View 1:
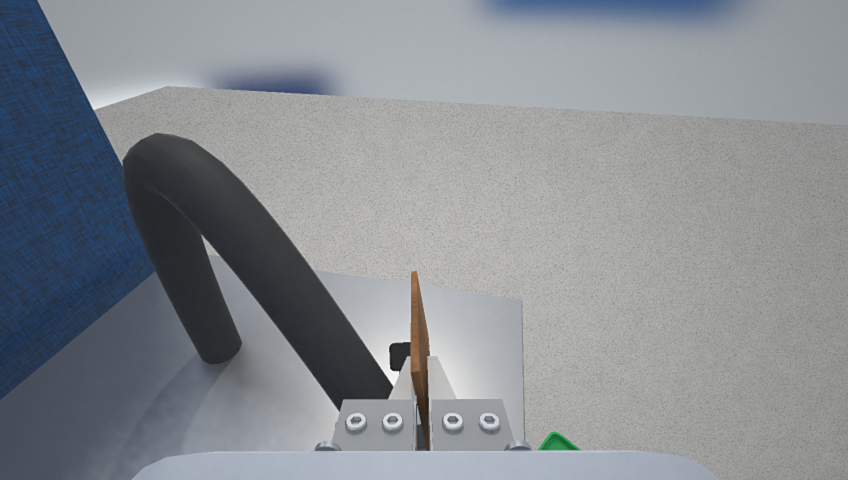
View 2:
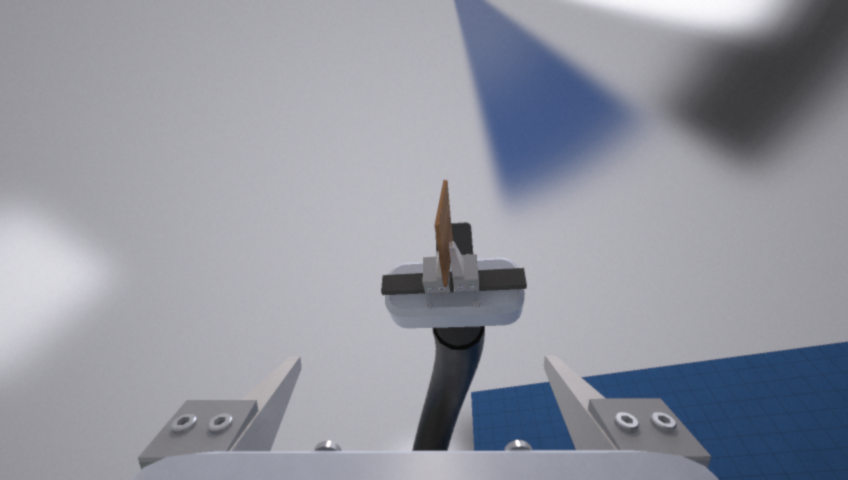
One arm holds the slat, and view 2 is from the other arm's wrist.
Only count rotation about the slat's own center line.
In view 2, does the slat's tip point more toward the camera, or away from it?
toward
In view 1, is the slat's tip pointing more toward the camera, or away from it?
away
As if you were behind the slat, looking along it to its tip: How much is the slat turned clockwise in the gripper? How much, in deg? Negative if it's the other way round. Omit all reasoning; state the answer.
-9
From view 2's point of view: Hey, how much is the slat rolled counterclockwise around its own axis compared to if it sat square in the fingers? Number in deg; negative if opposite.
-9
